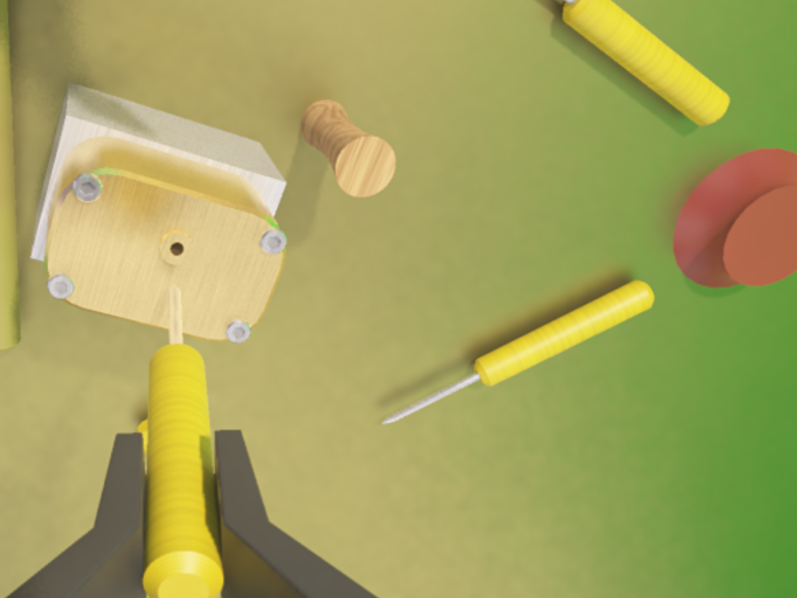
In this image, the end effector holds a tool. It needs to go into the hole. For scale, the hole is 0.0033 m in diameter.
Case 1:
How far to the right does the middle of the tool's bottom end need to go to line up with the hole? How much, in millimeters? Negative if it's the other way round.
2.5

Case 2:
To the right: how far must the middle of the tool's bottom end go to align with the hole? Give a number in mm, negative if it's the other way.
2.5

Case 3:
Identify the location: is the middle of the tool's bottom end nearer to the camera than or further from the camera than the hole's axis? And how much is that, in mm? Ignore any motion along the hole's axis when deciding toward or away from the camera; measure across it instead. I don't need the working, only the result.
further, 7.8 mm

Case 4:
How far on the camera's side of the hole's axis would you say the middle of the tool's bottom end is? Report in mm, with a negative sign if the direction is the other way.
-7.8

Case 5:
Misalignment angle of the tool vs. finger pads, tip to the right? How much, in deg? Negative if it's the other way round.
0.0

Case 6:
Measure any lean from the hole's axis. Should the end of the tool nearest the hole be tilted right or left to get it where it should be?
left

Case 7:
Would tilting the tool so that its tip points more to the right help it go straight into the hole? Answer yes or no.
no

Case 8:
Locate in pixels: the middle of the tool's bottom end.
[174, 284]

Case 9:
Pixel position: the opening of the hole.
[177, 249]

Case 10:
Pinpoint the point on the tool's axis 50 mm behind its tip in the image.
[177, 395]

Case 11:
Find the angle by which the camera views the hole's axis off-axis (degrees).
21.9°

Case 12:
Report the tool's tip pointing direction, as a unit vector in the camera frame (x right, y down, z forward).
[-0.04, -0.52, 0.85]

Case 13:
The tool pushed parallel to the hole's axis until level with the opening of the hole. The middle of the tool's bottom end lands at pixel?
[173, 281]
